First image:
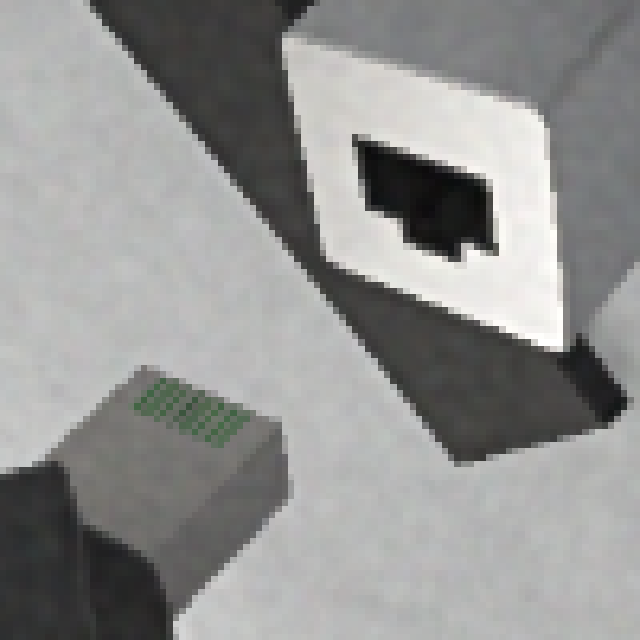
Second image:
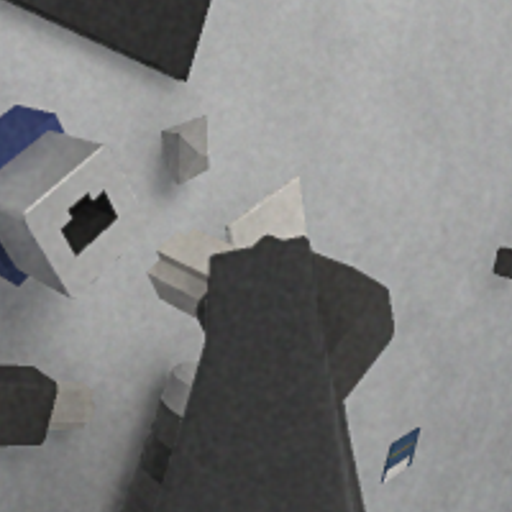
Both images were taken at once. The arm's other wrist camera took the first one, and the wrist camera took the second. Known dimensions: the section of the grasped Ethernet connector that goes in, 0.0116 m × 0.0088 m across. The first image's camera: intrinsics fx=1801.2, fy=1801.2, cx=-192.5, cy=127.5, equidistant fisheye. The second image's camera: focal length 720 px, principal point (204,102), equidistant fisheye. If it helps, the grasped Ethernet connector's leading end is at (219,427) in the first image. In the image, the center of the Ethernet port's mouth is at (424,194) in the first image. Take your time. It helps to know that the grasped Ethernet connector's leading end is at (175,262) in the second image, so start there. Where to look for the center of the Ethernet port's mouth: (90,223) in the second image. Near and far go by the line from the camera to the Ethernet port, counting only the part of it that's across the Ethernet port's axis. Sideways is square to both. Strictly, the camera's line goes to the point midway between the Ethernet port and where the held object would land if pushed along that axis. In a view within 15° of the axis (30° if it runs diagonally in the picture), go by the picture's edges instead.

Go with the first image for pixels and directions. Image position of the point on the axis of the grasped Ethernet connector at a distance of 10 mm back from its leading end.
(122,523)

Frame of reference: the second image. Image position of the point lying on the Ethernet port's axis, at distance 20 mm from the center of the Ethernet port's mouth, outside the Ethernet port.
(158,250)

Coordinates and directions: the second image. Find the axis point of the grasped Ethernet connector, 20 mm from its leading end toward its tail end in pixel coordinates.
(264,305)

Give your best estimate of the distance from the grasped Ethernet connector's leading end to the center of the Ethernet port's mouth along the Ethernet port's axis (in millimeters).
25.7 mm

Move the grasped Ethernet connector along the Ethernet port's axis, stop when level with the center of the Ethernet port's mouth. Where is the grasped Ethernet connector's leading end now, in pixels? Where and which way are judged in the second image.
(85,226)

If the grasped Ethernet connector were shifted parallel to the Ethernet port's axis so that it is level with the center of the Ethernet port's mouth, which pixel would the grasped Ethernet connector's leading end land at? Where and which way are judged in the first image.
(438,200)

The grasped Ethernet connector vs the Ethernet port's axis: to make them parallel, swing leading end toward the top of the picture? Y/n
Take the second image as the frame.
No

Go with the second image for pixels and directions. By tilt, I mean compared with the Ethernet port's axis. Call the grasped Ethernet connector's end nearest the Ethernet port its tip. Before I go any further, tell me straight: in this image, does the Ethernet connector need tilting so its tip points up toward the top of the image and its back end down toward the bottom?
No

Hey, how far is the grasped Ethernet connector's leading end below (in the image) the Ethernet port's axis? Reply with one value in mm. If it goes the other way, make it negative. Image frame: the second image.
1.0

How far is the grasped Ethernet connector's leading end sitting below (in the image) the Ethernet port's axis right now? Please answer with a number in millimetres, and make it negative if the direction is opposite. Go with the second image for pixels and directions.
1.0

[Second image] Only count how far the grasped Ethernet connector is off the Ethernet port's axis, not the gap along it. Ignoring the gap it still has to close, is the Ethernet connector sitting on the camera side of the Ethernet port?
Yes

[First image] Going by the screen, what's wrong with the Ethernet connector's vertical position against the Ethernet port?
It's low

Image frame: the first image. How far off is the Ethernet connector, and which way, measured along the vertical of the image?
1.0 mm toward the bottom

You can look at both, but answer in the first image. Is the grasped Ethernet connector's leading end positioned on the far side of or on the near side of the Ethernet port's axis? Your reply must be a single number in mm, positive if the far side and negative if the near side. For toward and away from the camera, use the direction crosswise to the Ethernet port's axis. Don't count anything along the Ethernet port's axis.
-0.7
